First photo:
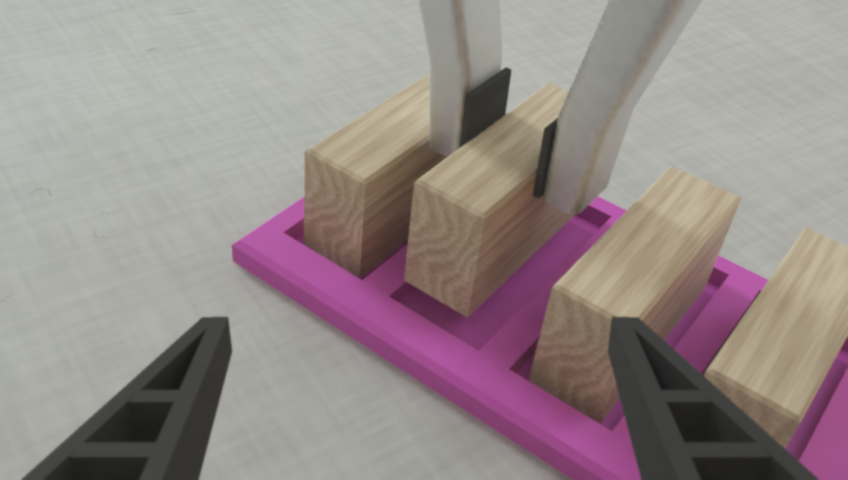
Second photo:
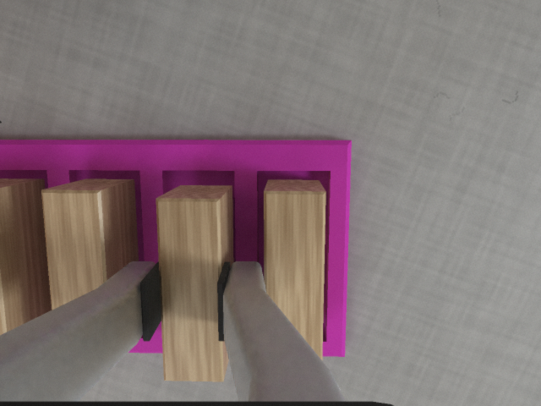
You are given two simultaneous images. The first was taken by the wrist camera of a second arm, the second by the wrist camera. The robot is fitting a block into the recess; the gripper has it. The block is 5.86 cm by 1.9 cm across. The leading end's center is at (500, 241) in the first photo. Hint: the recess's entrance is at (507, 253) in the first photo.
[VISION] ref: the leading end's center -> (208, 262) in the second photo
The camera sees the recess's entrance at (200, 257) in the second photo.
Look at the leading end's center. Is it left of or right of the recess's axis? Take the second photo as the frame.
right
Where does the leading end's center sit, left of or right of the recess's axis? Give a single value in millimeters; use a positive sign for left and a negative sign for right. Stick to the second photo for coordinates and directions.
-3
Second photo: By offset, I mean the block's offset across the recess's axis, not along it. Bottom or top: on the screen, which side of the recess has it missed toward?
bottom
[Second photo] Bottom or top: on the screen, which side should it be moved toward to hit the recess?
top
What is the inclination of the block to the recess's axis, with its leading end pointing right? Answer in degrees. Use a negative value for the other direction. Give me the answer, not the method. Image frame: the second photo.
0
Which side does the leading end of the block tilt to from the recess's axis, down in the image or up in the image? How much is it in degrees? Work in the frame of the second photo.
0°
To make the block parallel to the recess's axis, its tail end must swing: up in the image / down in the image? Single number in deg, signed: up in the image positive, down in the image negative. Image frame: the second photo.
0
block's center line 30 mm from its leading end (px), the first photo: (518, 148)
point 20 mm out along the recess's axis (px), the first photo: (519, 193)
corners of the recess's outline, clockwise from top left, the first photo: (388, 296), (530, 176), (611, 216), (478, 350)
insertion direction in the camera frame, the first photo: [-0.09, 0.75, 0.65]
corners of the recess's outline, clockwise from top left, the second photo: (162, 170), (234, 170), (236, 340), (169, 338)
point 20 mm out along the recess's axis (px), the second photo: (188, 275)
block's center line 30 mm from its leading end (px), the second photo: (191, 291)
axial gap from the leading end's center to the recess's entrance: 1 mm
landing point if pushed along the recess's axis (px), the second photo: (209, 261)
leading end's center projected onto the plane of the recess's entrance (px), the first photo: (499, 245)
